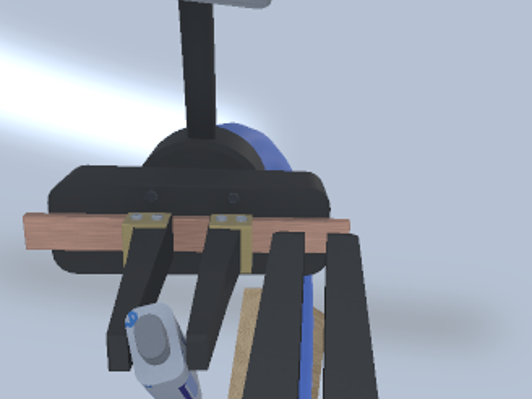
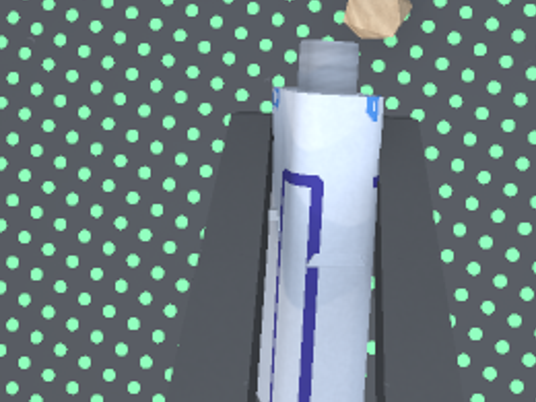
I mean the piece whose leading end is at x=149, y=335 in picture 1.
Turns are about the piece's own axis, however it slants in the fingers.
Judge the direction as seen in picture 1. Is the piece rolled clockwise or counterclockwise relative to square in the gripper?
Counterclockwise
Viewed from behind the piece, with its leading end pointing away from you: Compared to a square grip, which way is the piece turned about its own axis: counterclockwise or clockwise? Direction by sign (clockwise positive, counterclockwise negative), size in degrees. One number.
15.1
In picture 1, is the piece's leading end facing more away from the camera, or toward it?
Toward
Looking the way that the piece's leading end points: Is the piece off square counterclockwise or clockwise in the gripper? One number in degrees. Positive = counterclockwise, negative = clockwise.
-15.1
